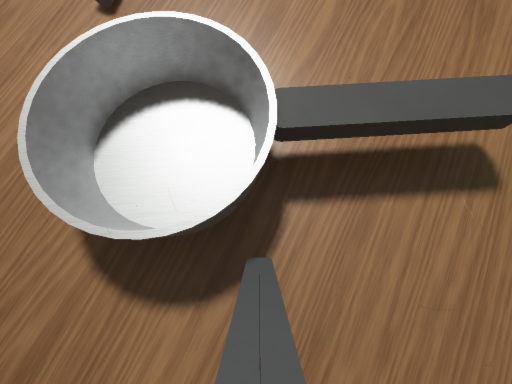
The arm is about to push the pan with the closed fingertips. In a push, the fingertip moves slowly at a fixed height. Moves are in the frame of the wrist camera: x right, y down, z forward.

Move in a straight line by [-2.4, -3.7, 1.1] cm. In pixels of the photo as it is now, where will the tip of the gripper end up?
[215, 189]

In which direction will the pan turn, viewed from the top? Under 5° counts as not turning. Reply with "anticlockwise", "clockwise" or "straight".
straight

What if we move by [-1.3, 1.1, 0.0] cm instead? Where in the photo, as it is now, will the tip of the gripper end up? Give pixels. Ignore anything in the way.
[233, 282]
